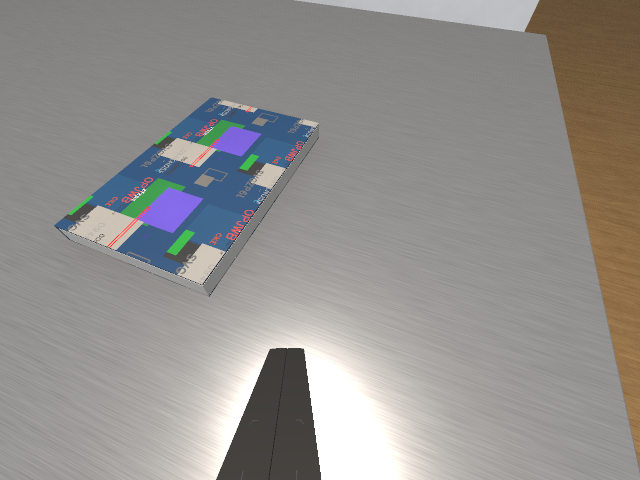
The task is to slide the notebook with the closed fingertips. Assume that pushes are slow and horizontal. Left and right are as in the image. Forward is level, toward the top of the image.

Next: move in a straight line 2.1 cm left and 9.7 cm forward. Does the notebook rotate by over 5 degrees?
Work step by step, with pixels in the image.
The push goes from (287, 358) to (261, 180).
In the image, it goes mostly up.
The center of mass is at (210, 173).
The push's line passes right of the center of mass.
Pushing up, right of the center of mass, turns it counterclockwise.
Answer: Yes

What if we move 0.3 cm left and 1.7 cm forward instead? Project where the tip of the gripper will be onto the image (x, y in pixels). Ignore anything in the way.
(281, 315)

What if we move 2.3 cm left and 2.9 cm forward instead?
(237, 288)

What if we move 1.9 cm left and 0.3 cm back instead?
(236, 365)
